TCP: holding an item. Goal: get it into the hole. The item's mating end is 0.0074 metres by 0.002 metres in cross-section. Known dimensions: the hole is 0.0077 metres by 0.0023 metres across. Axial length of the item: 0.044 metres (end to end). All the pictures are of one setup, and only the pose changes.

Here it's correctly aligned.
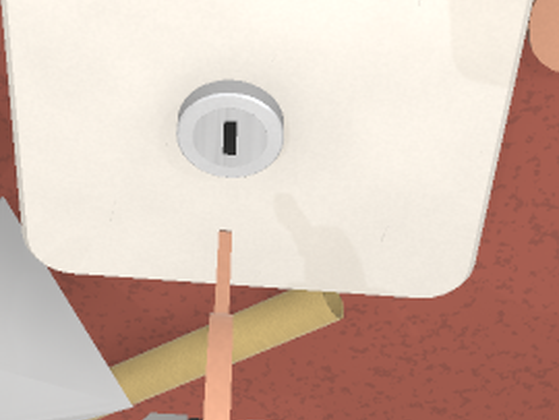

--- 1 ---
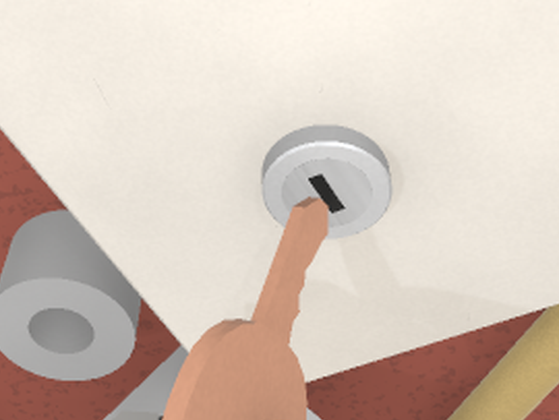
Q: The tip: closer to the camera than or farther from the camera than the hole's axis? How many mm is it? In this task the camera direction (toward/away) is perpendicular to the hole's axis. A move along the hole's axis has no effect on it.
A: Closer, 2.6 mm

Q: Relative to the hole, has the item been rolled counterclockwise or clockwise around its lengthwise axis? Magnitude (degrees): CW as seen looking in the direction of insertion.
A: Clockwise, 1°

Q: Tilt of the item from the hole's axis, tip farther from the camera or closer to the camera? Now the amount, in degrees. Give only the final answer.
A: Closer, 23°

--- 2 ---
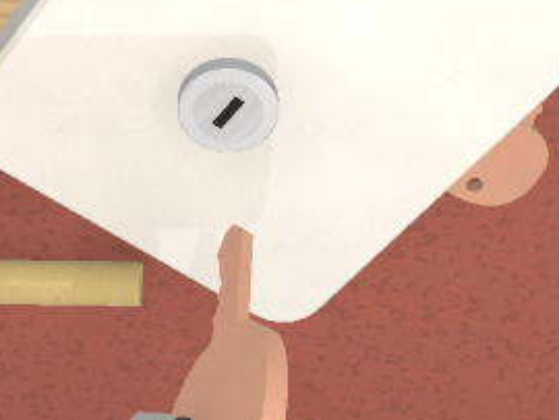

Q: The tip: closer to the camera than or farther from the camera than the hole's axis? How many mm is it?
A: Closer, 2.1 mm

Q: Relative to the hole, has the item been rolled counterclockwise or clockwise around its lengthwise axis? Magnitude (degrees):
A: Counterclockwise, 4°

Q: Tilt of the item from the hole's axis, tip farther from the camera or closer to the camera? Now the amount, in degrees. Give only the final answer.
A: Closer, 5°

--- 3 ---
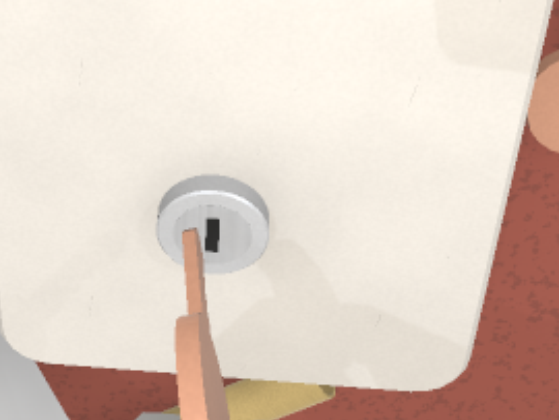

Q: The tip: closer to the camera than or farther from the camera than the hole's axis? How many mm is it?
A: Closer, 9.2 mm

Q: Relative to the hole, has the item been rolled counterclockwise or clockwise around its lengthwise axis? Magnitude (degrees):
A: Counterclockwise, 13°

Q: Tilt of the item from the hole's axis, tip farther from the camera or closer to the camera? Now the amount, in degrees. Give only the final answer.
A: 0°

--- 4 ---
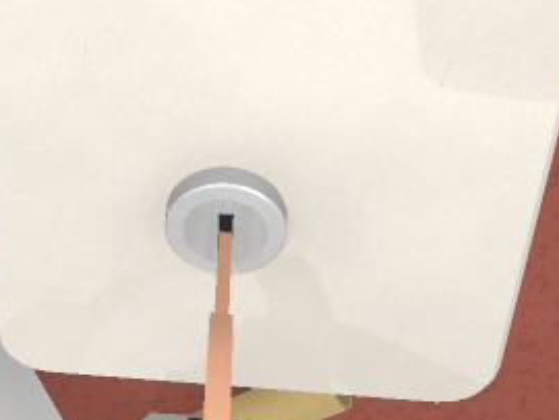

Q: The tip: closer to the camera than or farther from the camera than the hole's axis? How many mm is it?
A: 0.0 mm

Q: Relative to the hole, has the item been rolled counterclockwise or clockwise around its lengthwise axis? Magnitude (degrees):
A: 0°

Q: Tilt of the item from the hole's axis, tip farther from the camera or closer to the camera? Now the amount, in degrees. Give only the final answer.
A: 0°

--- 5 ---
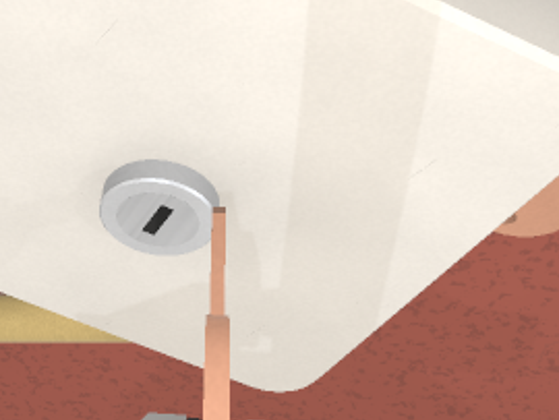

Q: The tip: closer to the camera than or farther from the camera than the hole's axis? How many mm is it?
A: Closer, 7.6 mm

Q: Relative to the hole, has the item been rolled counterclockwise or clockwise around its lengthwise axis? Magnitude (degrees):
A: Counterclockwise, 26°

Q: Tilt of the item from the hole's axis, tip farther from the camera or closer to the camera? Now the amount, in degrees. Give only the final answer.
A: Closer, 2°

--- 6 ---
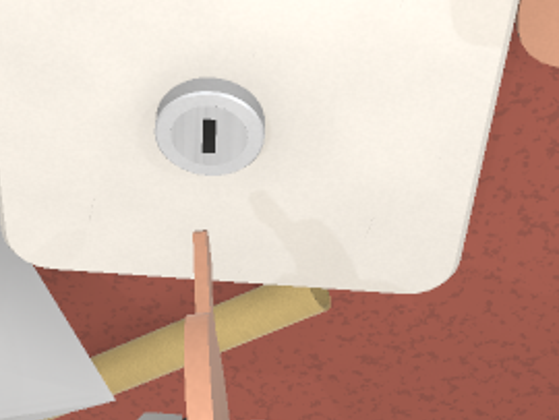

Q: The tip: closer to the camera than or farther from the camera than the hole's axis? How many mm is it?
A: Farther, 2.2 mm

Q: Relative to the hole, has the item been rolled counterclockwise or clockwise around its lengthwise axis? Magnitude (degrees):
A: Counterclockwise, 9°

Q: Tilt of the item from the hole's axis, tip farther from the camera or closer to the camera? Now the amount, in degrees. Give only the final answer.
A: Farther, 3°

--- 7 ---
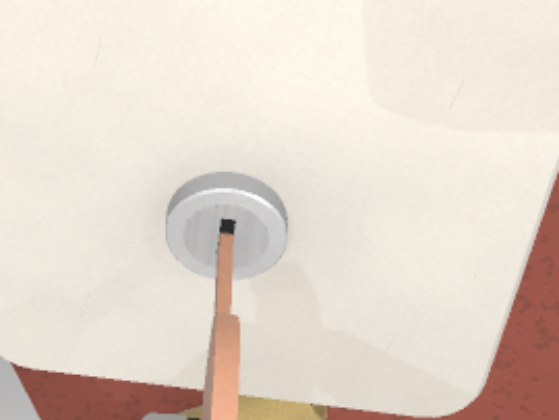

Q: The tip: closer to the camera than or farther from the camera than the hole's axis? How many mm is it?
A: 0.0 mm

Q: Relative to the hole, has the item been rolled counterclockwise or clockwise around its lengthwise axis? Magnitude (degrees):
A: 0°

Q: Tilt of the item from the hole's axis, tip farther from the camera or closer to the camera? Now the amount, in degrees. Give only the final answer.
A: 0°
